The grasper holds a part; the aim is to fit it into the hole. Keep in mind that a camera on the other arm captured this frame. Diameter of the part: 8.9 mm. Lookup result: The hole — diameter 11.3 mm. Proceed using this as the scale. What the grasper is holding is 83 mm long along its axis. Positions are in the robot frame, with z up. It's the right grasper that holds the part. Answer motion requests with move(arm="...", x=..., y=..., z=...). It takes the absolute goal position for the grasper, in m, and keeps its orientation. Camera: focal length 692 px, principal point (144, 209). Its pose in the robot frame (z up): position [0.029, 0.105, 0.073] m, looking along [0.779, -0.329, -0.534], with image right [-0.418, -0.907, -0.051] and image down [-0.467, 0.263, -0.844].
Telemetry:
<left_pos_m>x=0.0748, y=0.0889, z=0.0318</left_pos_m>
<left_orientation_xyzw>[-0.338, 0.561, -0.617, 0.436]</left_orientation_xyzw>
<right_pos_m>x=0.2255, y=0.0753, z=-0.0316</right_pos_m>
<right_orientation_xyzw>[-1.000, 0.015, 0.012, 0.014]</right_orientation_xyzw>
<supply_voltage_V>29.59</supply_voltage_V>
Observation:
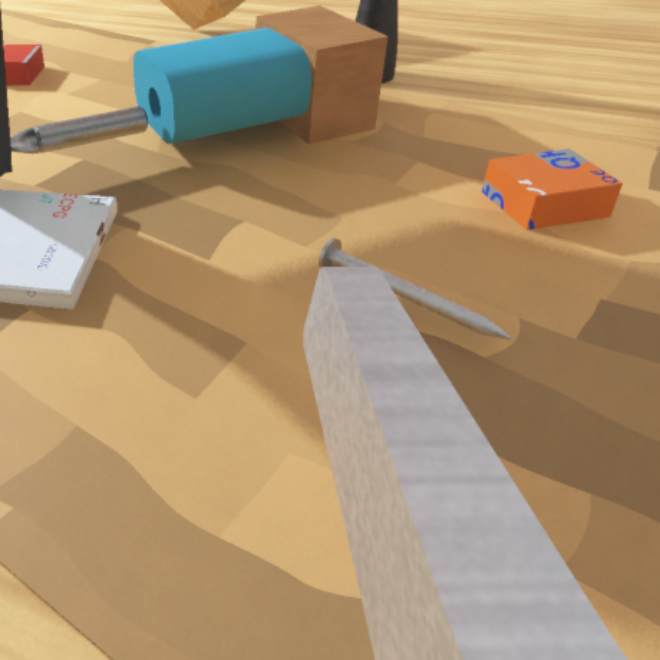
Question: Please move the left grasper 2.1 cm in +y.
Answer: move(arm="left", x=0.0748, y=0.1099, z=0.0318)
